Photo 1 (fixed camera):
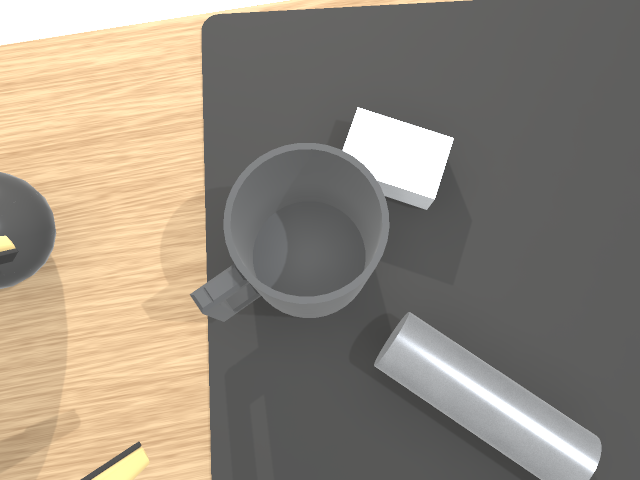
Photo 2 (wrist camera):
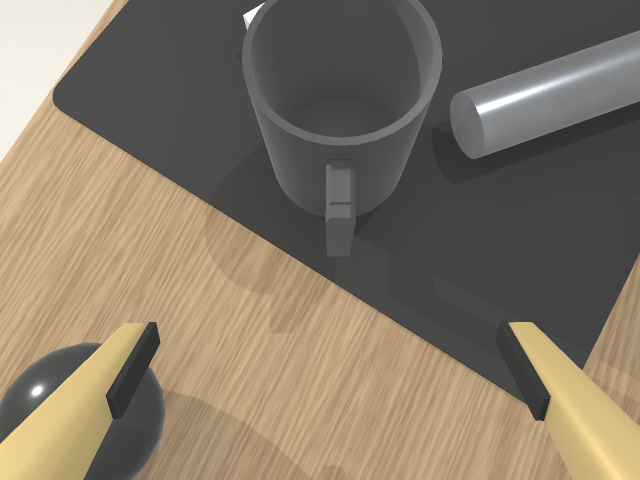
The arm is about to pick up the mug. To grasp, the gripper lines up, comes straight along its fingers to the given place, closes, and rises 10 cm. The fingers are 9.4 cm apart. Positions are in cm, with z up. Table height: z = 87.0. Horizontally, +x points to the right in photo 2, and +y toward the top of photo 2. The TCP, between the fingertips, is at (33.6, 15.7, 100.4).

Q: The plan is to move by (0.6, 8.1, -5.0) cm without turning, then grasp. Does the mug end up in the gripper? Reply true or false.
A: true

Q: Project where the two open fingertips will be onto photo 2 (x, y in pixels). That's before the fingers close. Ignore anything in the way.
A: (231, 144) and (450, 142)

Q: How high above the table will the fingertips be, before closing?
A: 8.4 cm
